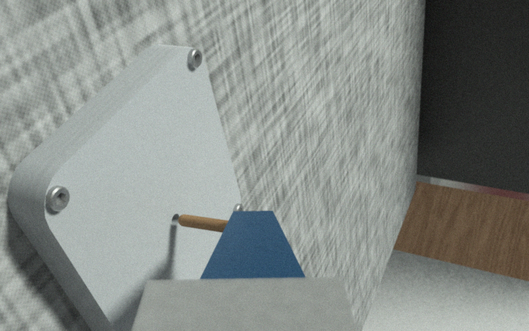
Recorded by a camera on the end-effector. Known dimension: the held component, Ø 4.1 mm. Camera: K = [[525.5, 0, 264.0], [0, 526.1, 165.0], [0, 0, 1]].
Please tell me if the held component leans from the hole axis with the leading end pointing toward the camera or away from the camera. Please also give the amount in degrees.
Away, 3°

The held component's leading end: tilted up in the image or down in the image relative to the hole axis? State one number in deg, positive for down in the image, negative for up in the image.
5

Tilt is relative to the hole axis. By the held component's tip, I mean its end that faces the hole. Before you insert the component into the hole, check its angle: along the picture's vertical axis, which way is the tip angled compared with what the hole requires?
Down
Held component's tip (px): x=179, y=219
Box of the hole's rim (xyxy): [171, 213, 179, 226]
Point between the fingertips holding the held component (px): x=253, y=227
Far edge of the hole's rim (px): x=178, y=221
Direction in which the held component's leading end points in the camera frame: [-0.89, -0.08, 0.45]
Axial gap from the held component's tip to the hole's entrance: 2 mm
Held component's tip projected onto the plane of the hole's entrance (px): x=174, y=218
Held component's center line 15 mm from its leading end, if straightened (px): x=217, y=229
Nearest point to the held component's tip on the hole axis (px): x=180, y=221
